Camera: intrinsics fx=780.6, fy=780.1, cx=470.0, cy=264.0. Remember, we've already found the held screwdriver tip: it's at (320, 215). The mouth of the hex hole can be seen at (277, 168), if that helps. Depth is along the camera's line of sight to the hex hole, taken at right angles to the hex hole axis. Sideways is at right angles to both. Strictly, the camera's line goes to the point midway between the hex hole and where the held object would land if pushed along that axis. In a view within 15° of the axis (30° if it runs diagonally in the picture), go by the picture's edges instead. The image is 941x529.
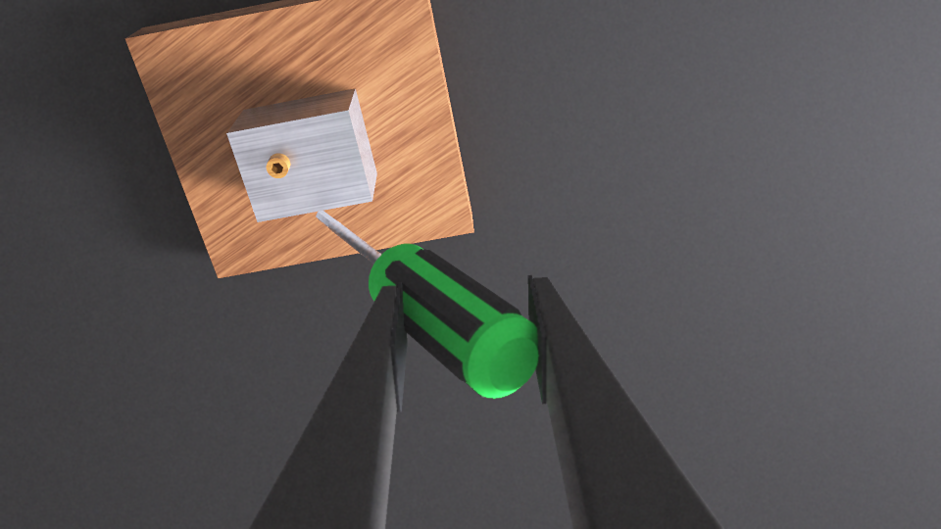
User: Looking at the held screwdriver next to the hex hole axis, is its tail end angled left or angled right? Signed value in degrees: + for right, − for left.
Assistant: 24.2

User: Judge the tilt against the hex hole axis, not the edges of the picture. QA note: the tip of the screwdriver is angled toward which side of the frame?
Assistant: Left

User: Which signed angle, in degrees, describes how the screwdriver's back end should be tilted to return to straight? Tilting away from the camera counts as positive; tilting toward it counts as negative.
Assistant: +17.4°

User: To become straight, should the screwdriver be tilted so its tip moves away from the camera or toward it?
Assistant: It should be tilted so its tip moves toward the camera.

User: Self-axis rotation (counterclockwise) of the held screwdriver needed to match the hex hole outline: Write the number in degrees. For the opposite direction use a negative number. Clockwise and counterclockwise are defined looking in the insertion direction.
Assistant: 7.7

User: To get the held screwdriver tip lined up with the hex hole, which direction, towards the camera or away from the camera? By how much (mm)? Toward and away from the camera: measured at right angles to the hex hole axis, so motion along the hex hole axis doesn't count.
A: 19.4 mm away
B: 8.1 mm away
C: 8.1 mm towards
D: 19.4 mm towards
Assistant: C

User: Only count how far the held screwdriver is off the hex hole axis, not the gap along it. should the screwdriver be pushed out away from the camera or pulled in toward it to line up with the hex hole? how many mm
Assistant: pulled in toward the camera, 8.1 mm
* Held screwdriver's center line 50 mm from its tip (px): (395, 272)
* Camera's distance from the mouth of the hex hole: 23.8 cm
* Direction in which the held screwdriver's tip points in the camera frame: [-0.52, -0.34, 0.78]
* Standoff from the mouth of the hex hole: 2.3 mm
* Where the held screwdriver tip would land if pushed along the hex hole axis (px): (321, 212)
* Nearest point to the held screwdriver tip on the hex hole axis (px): (275, 171)
